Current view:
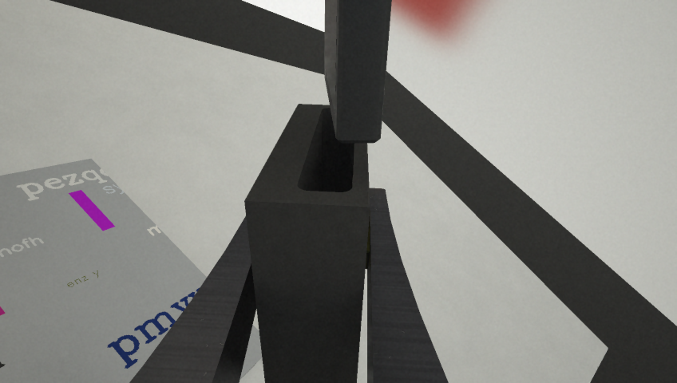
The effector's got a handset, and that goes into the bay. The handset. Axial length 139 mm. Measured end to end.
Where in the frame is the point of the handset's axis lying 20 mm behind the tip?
[347, 28]
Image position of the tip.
[345, 103]
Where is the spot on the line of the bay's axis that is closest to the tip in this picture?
[334, 103]
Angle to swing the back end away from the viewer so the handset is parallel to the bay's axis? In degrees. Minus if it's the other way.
0
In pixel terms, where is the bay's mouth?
[333, 138]
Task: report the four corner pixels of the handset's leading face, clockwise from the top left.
[327, 80], [348, 80], [375, 143], [340, 143]
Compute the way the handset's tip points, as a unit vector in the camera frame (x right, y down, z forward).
[-0.02, 0.88, 0.48]
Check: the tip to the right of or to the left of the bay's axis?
Right
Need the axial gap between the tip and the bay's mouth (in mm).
10.8 mm
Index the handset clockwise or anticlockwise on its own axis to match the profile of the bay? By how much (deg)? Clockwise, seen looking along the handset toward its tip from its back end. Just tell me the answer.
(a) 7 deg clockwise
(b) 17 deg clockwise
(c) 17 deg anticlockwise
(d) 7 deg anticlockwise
a
